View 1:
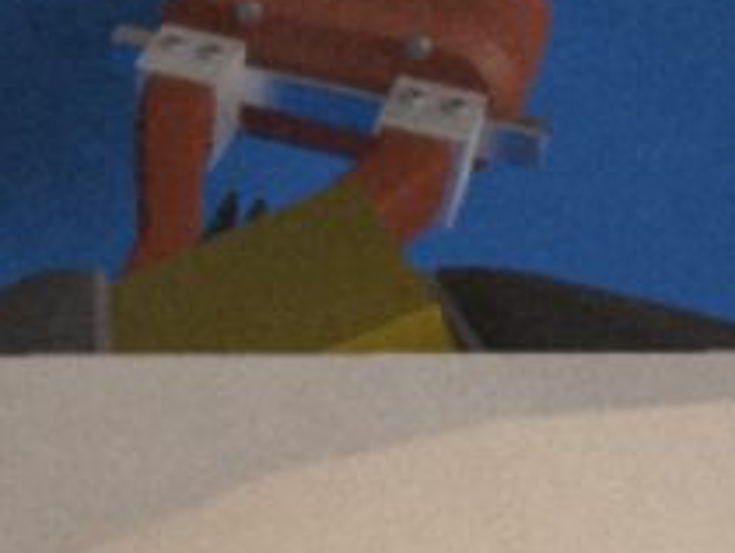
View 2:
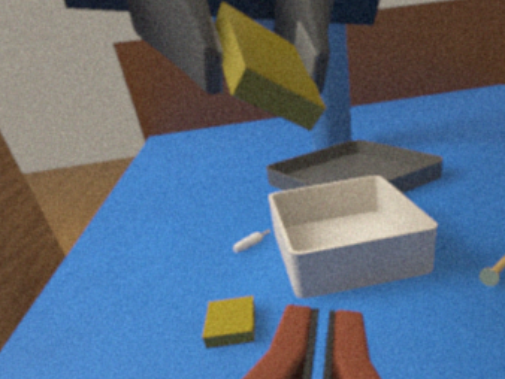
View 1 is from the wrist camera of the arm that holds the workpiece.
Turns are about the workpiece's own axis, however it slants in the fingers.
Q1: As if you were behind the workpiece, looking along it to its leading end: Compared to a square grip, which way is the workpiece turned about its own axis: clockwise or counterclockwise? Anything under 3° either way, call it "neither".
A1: Counterclockwise

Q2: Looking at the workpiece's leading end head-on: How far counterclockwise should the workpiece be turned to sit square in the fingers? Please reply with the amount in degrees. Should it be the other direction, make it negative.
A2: +25

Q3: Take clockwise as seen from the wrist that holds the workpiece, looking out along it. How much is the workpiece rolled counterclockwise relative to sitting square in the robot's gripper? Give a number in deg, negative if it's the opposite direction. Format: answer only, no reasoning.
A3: +25

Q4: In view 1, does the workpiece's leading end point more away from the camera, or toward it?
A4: Away

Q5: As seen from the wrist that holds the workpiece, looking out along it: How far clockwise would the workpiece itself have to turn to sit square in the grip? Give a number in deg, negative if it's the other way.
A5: +25
